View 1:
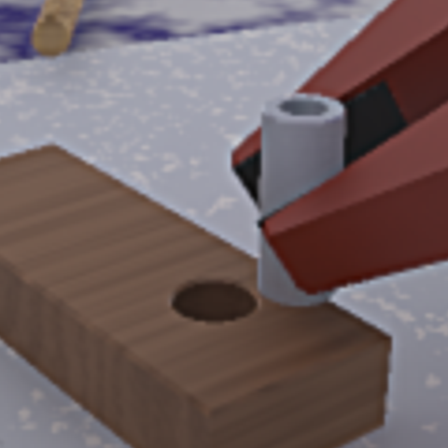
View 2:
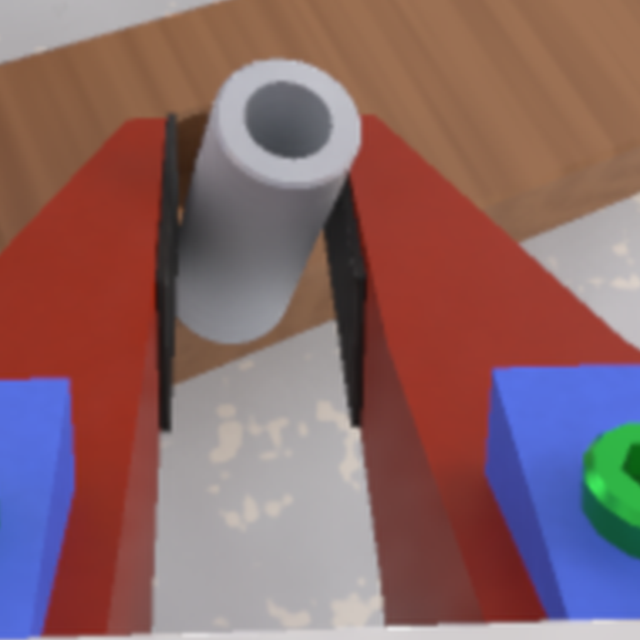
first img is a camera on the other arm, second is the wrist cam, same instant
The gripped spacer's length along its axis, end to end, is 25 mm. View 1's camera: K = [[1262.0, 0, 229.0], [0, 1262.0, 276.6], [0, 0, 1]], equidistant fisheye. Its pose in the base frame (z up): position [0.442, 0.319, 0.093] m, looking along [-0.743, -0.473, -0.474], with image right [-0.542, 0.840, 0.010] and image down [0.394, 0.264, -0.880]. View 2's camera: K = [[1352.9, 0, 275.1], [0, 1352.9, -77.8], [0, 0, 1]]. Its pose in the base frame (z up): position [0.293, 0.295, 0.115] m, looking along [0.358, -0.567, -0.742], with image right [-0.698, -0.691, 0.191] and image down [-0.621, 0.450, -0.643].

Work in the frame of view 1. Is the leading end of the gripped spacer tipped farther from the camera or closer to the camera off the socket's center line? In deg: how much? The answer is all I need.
0°
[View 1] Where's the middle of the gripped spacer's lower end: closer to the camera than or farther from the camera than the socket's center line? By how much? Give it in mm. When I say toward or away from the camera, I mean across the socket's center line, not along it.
farther, 4 mm
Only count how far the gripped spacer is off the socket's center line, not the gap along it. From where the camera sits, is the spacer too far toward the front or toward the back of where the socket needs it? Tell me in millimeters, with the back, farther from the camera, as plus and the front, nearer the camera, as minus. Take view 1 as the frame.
+4 mm
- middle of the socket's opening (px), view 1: (214, 299)
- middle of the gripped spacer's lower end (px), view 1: (297, 286)
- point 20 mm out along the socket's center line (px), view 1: (215, 154)
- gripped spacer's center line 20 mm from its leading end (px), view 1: (302, 143)
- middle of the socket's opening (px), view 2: (219, 162)
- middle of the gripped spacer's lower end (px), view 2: (227, 282)
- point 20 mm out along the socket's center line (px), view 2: (261, 27)
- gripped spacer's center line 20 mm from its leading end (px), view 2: (274, 155)
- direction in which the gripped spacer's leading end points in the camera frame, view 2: [-0.19, 0.64, 0.74]
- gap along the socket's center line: 0 mm
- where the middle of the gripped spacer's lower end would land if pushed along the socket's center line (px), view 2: (227, 283)
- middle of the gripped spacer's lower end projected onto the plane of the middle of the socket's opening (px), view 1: (297, 287)
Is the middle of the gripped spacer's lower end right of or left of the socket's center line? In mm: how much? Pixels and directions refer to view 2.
right, 4 mm
